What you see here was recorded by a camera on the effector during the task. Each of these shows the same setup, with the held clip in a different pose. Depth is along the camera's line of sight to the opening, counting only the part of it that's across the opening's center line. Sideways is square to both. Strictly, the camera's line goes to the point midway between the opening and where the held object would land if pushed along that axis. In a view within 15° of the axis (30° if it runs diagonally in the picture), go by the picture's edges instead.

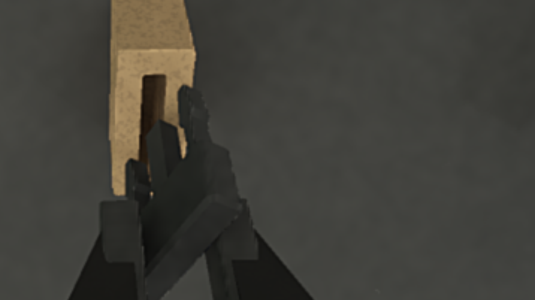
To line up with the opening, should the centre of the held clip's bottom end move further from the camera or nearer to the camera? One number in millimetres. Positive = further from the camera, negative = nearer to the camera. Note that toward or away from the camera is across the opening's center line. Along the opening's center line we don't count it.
0
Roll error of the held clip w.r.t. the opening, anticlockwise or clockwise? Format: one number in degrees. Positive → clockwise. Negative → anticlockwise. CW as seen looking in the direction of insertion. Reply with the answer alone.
29
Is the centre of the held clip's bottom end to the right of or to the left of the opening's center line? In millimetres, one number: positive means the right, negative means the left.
2
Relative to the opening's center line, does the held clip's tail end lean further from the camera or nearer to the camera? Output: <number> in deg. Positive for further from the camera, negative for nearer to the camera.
0
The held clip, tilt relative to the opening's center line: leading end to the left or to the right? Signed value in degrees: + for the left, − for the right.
0
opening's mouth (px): (151, 129)
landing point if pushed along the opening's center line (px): (161, 129)
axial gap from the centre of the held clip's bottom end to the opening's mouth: 0 mm

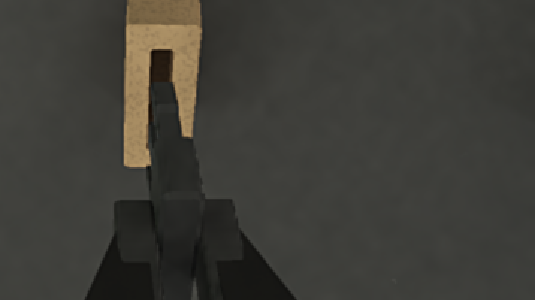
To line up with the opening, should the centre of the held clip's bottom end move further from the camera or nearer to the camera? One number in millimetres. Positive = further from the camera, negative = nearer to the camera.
0
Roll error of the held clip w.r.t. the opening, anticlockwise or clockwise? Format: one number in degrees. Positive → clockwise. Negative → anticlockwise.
1
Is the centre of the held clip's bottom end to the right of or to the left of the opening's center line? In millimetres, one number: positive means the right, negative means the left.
0
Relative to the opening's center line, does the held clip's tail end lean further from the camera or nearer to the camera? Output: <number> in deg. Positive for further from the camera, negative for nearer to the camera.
0
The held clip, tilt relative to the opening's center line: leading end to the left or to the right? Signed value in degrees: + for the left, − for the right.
5
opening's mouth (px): (159, 103)
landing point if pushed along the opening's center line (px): (159, 102)
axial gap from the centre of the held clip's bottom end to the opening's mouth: 11 mm

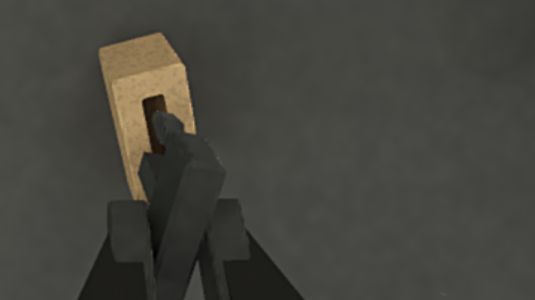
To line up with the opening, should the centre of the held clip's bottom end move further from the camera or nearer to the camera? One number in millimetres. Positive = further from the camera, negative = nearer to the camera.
-1
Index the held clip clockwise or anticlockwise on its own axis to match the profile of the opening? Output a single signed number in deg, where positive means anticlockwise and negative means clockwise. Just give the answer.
27
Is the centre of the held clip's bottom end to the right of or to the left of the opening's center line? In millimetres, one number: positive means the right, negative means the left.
-4
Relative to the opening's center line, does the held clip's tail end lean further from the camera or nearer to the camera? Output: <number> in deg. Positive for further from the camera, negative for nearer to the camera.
-4
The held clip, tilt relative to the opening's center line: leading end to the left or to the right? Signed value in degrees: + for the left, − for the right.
0
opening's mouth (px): (163, 153)
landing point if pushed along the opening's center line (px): (149, 162)
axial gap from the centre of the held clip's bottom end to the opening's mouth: 1 mm

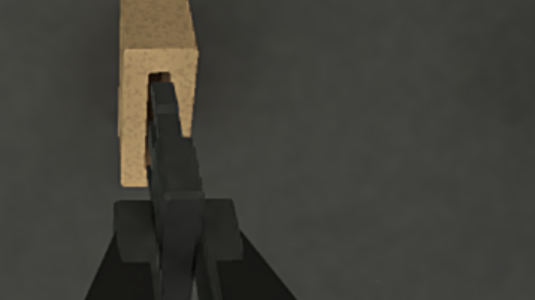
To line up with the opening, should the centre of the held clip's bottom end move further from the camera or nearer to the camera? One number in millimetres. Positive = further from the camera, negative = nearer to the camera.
5
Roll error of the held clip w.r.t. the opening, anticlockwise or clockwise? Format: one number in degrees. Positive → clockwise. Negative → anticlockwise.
1
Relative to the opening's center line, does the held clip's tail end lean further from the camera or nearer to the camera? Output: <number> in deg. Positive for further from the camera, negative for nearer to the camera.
0
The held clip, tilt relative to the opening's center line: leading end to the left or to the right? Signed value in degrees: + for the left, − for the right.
1
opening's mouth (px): (156, 124)
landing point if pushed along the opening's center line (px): (156, 106)
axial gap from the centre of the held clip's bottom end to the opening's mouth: 10 mm

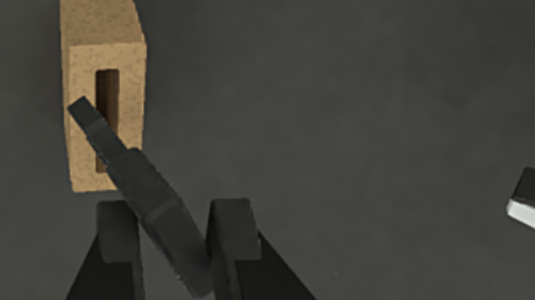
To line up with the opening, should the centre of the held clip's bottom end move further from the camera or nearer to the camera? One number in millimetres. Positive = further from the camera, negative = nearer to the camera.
0
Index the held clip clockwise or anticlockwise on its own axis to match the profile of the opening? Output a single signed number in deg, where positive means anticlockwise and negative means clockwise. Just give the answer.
-26
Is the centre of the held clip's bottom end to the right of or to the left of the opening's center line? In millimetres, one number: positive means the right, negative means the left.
-2
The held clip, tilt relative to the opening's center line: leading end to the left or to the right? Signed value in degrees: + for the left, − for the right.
19
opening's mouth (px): (106, 124)
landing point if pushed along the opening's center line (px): (96, 127)
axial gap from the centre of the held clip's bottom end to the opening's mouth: 4 mm
